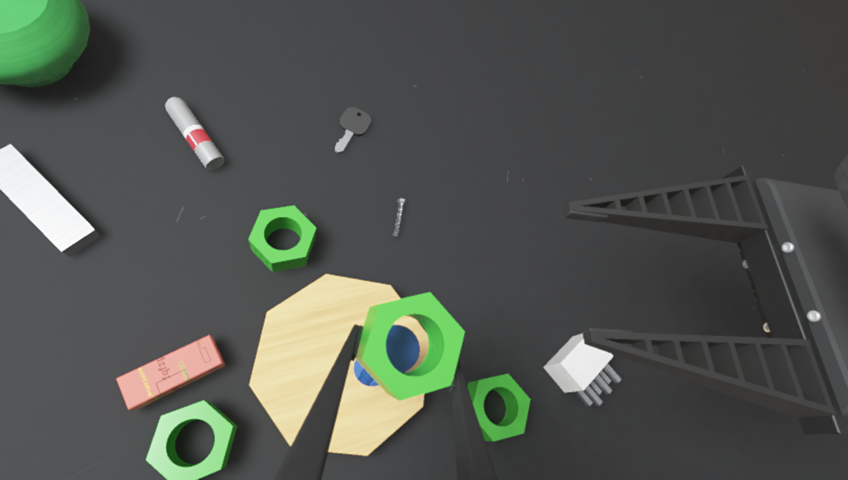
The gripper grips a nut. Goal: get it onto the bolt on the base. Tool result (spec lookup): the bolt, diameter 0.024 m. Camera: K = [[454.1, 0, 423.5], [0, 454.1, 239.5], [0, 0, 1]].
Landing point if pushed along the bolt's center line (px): (395, 349)
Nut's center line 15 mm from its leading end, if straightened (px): (409, 338)
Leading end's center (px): (402, 343)
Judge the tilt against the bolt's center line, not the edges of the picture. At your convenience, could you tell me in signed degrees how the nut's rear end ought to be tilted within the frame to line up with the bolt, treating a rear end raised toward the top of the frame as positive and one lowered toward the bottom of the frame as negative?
+10°
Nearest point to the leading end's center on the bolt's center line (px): (404, 342)
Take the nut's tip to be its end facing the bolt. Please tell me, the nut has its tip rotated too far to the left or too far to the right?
Too far to the left.
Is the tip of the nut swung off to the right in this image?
No.
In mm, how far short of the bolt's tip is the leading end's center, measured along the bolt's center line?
Hard to tell when looking along the axis: roughly 10 to 34 mm. A look from the side would settle it.
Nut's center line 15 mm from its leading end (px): (411, 344)
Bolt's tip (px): (396, 348)
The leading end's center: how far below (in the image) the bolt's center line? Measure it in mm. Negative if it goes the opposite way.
0.6
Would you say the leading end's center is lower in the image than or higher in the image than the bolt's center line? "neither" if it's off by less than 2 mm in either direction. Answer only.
neither
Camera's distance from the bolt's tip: 22.4 cm
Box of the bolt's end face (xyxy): [374, 325, 418, 371]
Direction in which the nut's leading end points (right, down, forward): [-0.31, 0.20, 0.93]
